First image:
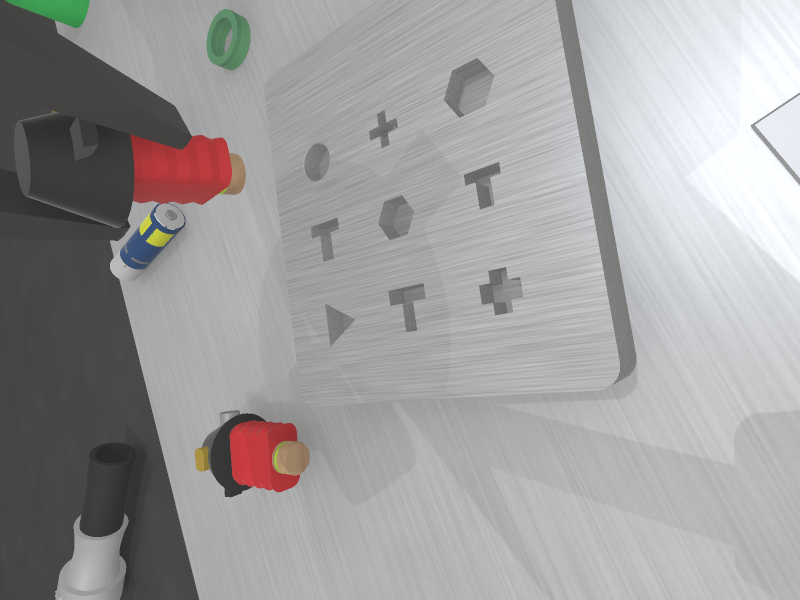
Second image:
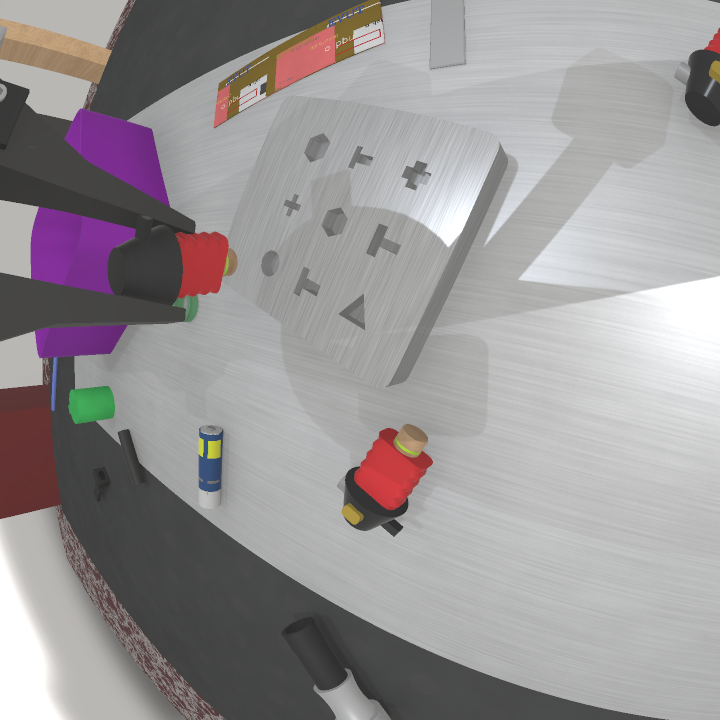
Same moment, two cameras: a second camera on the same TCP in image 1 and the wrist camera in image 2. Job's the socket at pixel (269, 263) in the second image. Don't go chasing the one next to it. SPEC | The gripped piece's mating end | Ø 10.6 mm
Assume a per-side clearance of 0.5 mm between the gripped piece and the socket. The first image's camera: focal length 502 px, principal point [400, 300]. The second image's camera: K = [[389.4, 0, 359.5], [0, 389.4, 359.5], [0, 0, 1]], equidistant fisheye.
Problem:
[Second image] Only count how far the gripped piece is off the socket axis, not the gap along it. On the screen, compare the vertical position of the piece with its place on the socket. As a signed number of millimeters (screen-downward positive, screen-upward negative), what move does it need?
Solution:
-2.0 mm
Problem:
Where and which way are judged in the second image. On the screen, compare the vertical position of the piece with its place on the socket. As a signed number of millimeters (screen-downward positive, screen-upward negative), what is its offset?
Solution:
+2.0 mm
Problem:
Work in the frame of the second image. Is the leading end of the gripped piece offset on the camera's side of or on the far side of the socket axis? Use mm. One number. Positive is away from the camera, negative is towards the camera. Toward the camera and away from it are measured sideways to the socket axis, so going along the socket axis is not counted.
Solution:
-9.9
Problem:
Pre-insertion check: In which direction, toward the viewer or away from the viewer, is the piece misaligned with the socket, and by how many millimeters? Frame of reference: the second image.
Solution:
Toward the viewer, 9.9 mm
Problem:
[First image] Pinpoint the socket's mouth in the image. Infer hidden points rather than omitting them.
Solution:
[316, 162]
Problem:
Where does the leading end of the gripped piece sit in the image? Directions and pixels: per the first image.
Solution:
[236, 174]
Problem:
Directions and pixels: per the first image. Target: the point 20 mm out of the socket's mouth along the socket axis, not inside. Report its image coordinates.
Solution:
[263, 147]
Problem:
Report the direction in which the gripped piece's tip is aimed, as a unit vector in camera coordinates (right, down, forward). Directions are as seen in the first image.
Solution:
[0.70, -0.11, 0.70]
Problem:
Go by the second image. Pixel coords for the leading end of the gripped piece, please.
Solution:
[229, 261]
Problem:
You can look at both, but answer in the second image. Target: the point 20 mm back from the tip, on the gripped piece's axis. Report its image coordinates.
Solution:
[184, 264]
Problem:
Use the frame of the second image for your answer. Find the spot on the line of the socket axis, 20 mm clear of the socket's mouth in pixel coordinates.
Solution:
[235, 257]
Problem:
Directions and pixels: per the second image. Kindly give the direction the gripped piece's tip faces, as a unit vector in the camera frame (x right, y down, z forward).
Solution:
[0.52, -0.22, 0.82]
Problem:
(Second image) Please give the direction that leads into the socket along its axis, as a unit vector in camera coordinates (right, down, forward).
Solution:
[0.53, -0.06, 0.84]
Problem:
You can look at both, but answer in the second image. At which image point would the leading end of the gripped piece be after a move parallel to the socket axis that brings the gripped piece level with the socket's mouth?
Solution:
[284, 270]
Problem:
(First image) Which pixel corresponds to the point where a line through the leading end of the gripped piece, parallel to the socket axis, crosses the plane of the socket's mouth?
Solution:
[320, 192]
